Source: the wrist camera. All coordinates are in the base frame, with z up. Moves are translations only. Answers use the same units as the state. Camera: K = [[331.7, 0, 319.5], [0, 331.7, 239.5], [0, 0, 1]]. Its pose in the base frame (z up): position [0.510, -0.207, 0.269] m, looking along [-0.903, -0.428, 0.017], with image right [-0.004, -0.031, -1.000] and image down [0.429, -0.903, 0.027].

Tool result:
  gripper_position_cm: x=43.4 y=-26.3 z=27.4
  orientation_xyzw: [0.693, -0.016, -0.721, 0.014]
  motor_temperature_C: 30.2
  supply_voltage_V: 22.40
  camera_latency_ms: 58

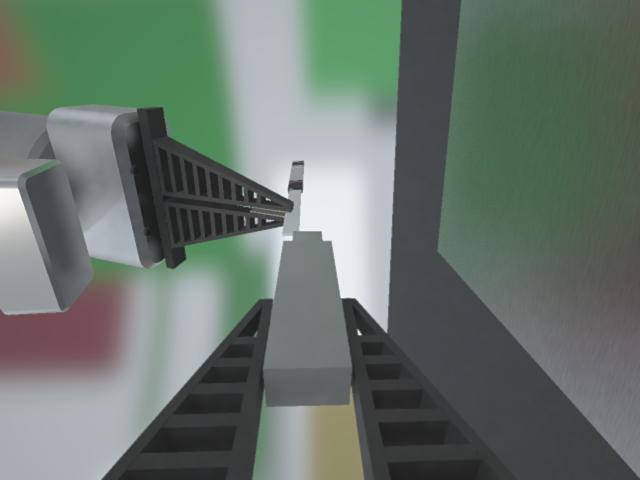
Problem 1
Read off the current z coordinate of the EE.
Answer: 27.4 cm
